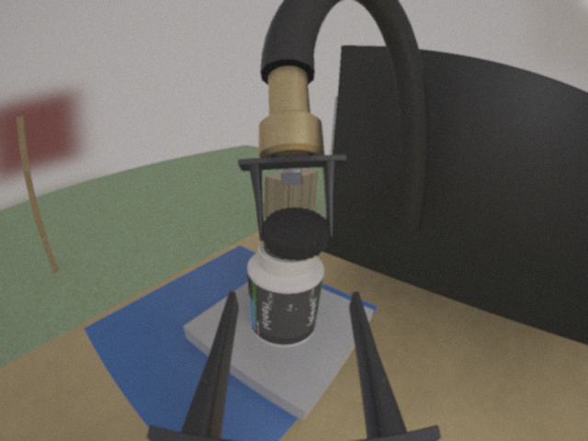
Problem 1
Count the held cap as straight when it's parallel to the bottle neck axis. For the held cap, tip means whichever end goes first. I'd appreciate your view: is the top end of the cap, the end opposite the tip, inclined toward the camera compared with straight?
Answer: Yes
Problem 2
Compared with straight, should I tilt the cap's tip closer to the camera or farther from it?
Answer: Closer to the camera.
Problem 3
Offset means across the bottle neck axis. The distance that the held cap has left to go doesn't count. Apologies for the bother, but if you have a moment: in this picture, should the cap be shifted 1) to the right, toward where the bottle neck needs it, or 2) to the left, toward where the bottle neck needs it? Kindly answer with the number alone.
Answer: 2
